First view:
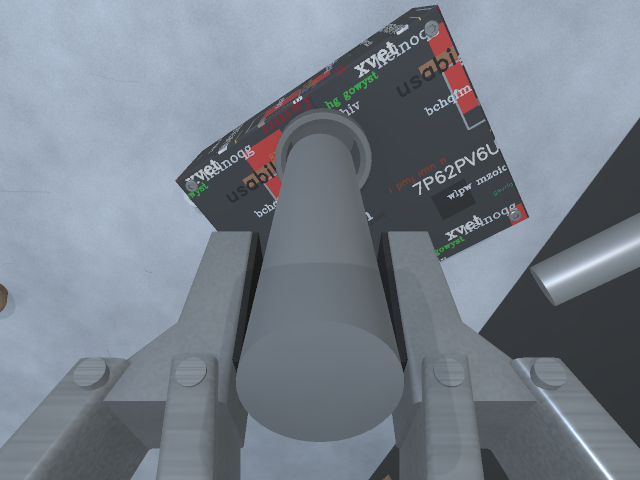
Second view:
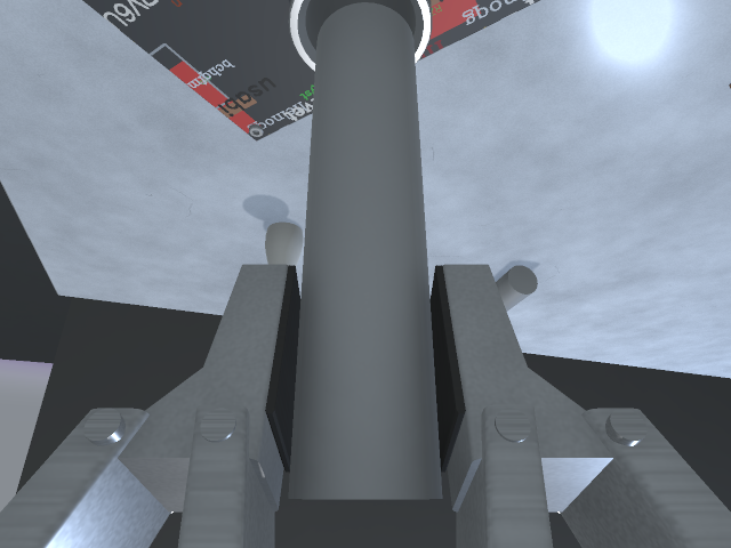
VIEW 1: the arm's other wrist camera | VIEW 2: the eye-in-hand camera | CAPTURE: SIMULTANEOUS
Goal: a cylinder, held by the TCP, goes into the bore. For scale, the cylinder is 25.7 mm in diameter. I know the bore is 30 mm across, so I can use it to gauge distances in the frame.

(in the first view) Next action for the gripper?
It's lined up and straight, so slide it straight in.
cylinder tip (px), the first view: (319, 167)
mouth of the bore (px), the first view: (323, 162)
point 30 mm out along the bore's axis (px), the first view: (323, 189)
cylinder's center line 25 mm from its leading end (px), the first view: (319, 190)
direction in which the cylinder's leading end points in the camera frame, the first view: [0.00, -0.47, 0.88]
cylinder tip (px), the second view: (365, 48)
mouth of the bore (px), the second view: (360, 31)
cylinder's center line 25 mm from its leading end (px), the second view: (365, 120)
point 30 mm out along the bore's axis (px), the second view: (360, 116)
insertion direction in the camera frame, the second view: [0.00, -0.91, 0.42]
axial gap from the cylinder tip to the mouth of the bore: 6 mm
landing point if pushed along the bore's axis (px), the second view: (365, 32)
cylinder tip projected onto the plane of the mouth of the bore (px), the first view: (319, 162)
